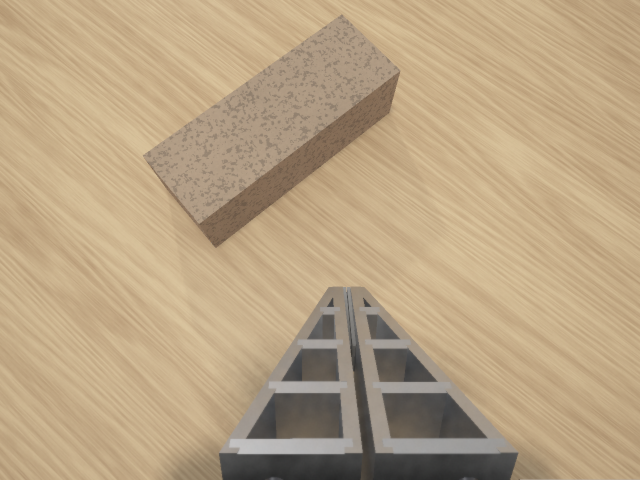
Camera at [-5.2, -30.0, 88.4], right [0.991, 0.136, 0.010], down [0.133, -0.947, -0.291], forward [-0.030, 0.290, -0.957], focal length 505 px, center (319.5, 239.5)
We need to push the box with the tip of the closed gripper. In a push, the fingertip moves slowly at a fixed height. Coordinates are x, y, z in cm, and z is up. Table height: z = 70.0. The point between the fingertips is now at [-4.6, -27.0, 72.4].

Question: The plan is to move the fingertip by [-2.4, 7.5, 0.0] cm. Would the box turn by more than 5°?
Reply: Yes

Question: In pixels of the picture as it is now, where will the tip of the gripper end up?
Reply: [306, 86]
